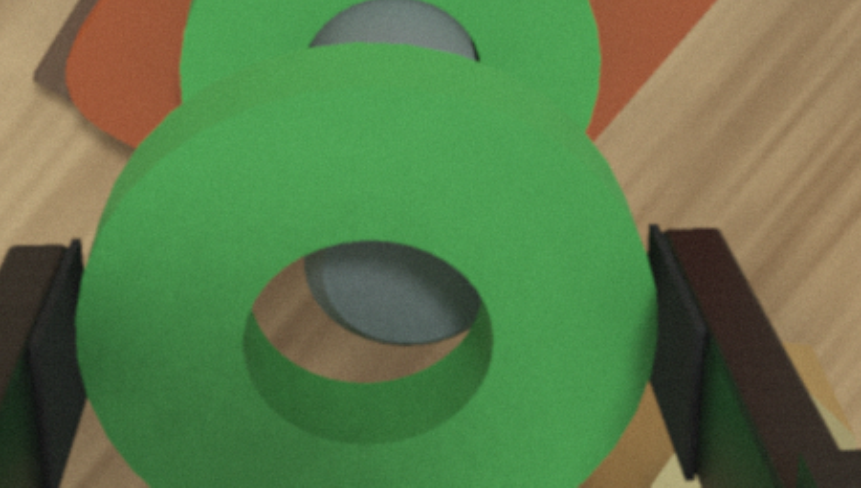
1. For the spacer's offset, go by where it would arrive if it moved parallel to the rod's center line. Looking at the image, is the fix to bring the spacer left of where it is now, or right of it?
The fix is to bring it right.
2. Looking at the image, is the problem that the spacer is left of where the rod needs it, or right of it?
It's left of it.
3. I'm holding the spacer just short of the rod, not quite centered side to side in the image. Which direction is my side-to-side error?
Leftward.
